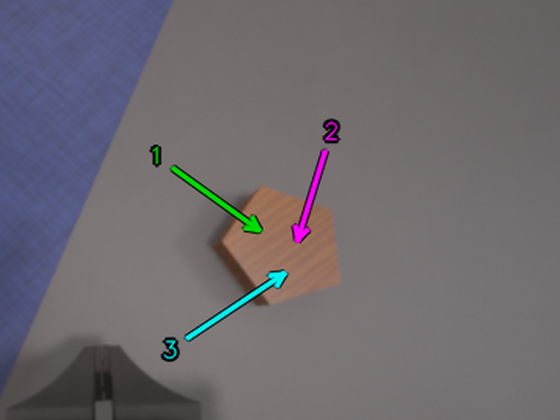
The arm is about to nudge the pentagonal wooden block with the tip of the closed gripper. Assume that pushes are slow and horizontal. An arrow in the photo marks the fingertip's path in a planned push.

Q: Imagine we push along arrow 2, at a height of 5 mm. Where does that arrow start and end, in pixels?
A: From [324, 151] to [297, 240]

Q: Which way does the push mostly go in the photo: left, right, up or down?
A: down

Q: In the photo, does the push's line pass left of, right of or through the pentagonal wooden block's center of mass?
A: Right of it

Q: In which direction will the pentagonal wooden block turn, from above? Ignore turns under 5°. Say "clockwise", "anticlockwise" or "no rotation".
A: clockwise
